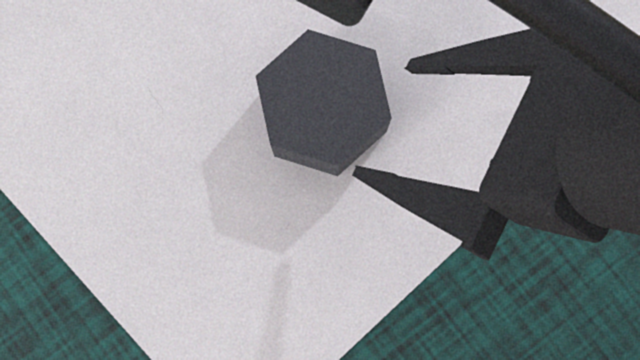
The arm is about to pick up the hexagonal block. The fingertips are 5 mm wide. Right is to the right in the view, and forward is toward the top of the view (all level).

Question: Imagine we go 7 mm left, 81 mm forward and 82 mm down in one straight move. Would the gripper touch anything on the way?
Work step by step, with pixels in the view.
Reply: Path of the gripper's tip: (384, 119) to (360, 6)
Height above the table: 83 mm to 1 mm
After 59 mm, a finger hits the hexagonal block at (352, 102).
Answer: Yes
